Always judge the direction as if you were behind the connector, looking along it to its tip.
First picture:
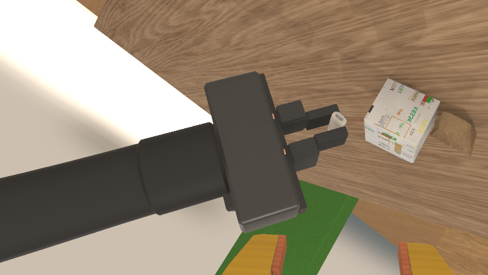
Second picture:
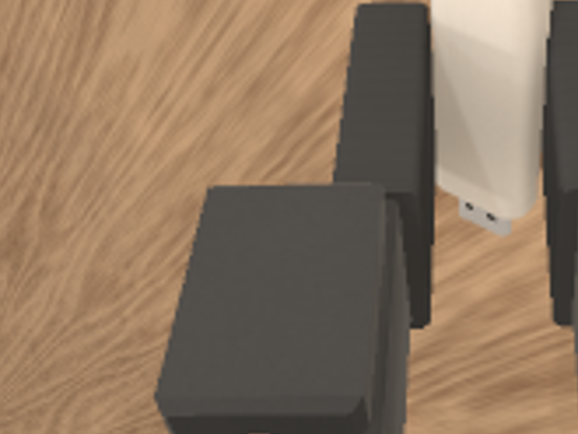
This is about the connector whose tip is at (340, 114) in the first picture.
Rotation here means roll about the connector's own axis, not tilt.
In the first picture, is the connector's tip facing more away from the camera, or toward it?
toward
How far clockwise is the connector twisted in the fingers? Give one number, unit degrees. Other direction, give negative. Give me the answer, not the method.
31
